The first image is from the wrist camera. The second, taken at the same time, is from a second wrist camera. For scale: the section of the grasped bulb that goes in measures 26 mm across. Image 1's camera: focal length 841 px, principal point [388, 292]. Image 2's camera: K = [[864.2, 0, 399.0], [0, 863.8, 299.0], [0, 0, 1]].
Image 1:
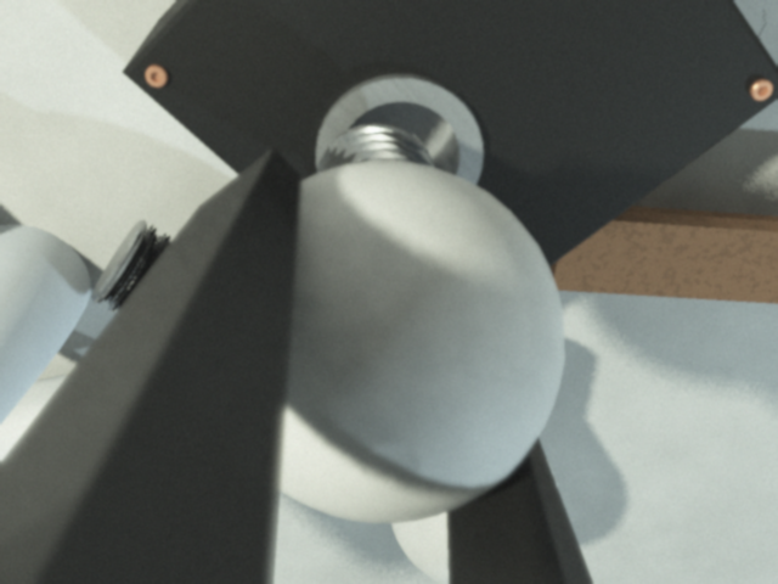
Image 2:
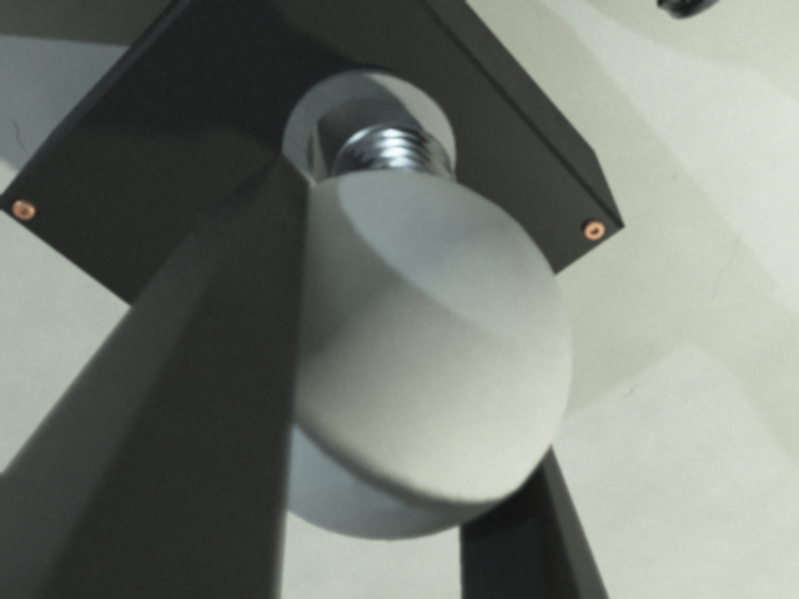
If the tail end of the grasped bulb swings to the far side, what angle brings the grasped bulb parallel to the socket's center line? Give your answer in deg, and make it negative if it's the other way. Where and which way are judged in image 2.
0
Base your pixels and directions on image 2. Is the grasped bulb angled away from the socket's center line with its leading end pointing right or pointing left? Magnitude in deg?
0°
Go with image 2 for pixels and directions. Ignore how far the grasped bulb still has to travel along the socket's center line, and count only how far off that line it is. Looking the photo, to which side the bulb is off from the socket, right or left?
Right
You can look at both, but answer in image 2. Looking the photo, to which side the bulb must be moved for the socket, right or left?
Left
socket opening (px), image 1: [399, 159]
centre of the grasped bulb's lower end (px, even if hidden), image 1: [376, 177]
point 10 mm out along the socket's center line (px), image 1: [401, 179]
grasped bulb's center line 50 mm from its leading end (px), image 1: [383, 308]
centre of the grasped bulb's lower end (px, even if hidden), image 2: [393, 176]
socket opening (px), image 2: [368, 157]
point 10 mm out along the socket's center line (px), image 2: [367, 178]
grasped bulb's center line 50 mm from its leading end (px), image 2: [389, 319]
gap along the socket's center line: 9.0 mm
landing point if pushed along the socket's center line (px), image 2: [393, 157]
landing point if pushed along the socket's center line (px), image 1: [375, 159]
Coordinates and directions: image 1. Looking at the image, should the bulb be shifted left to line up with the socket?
No
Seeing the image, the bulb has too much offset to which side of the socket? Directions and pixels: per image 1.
The left
